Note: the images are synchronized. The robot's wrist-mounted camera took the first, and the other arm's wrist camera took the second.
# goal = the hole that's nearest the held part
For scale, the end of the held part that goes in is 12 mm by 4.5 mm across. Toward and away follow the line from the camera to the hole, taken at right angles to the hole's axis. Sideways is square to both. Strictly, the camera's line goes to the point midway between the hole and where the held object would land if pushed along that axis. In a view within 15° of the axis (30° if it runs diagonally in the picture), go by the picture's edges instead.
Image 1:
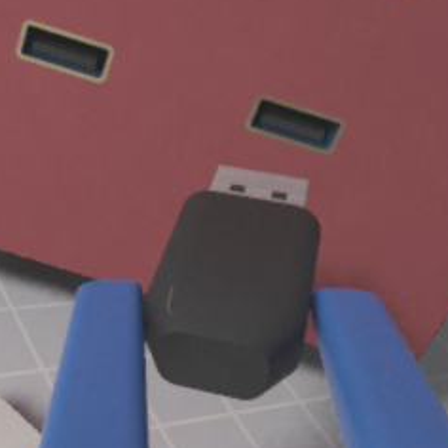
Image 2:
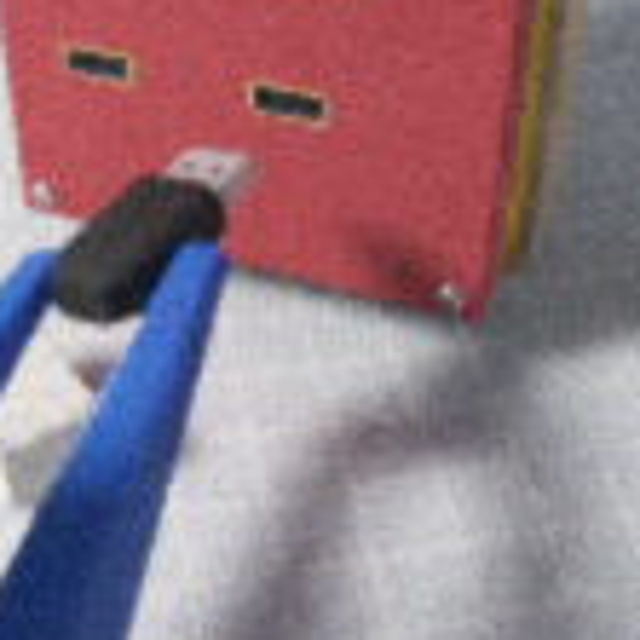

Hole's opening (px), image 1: [295, 125]
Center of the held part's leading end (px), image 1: [261, 186]
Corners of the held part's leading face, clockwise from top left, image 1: [219, 163], [310, 179], [304, 209], [215, 193]
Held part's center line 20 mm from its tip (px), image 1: [239, 267]
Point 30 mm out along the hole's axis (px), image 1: [311, 241]
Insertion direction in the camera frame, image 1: [0.13, -0.55, 0.83]
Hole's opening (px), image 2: [287, 103]
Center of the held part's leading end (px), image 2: [224, 163]
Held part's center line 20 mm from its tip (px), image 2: [153, 232]
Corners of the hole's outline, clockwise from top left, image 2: [252, 83], [322, 98], [322, 122], [252, 107]
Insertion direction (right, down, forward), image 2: [0.43, -0.62, 0.65]
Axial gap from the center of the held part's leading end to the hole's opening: 15.9 mm
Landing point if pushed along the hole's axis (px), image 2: [260, 110]
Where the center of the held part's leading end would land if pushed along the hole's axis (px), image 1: [258, 130]
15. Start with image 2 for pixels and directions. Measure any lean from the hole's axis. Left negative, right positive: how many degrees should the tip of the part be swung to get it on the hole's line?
-8°
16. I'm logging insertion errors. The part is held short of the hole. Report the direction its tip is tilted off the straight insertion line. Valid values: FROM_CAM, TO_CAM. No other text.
TO_CAM
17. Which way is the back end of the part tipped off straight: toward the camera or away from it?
The back end is tipped away from the camera.
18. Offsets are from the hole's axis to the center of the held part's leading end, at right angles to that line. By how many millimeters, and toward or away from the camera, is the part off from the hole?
4.5 mm away from the camera.
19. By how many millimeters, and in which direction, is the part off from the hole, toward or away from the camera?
4.5 mm away from the camera
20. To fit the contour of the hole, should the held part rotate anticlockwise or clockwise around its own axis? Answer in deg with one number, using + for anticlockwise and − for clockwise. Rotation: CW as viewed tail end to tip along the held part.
-14
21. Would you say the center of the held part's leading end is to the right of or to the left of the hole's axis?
Left
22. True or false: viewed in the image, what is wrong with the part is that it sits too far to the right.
False
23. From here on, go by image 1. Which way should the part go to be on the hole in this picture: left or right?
right
